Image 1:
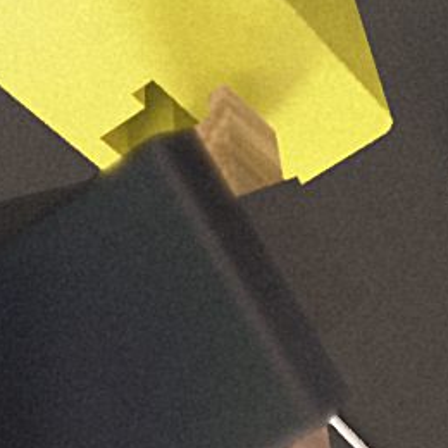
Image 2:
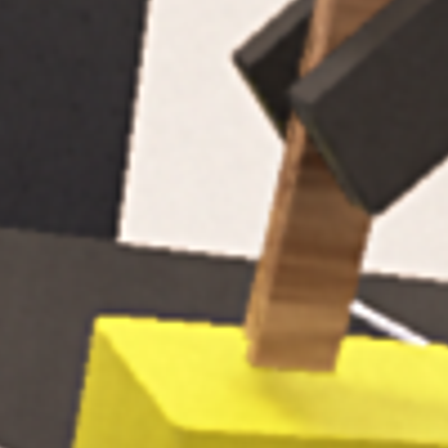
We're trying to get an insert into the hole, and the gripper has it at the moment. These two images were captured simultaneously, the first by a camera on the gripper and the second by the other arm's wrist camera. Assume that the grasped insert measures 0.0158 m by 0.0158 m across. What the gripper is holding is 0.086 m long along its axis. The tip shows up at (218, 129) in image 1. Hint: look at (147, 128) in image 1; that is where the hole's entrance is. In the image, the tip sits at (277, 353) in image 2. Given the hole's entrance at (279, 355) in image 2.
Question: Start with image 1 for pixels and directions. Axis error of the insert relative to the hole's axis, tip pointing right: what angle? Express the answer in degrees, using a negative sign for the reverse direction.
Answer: 0

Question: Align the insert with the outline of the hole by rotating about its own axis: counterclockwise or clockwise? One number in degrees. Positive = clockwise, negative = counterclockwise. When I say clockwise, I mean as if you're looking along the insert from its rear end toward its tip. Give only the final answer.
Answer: 1

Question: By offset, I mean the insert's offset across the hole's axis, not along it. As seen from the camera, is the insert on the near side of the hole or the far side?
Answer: near

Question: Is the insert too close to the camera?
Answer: Yes.

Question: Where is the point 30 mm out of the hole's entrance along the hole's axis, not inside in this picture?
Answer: (149, 239)

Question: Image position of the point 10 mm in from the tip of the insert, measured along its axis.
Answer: (222, 164)

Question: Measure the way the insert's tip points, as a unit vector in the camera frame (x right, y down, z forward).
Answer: [-0.12, -0.59, 0.79]

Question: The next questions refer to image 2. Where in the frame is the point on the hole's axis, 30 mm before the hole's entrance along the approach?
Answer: (318, 189)

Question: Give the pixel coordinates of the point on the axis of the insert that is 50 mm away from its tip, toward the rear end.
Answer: (348, 51)

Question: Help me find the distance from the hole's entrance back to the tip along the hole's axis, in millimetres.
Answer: 4.4 mm

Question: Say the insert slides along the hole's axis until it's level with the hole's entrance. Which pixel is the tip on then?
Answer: (272, 377)

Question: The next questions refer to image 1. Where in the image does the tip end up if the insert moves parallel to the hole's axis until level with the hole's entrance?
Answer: (217, 115)
